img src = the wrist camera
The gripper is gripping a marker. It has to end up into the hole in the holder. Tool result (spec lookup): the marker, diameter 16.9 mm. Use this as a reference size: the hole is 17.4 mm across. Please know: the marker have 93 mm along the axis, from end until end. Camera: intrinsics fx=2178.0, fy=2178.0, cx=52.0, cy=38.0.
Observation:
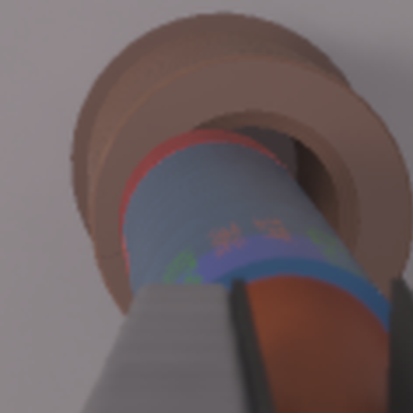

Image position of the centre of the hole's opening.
x=252, y=217

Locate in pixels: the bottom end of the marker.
x=208, y=217

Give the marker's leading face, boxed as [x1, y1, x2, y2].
[129, 138, 288, 296]

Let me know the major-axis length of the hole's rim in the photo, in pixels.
180

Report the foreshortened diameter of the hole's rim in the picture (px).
177

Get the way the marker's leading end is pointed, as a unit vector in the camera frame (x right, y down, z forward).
[-0.01, -0.09, 1.00]

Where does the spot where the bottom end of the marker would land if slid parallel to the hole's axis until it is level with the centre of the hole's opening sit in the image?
x=203, y=205

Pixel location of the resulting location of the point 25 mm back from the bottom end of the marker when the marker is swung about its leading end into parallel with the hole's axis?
x=227, y=260

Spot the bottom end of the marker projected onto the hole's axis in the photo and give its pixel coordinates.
x=259, y=229

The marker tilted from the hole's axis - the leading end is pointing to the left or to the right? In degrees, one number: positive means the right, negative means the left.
-1

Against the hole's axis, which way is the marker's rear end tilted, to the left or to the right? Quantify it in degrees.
1° right

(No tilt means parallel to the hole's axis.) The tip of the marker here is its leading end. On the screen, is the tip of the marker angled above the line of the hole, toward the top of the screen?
Yes

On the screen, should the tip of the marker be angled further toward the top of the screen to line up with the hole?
No

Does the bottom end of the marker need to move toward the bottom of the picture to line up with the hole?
Yes

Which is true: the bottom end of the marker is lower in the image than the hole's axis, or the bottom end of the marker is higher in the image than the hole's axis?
Higher
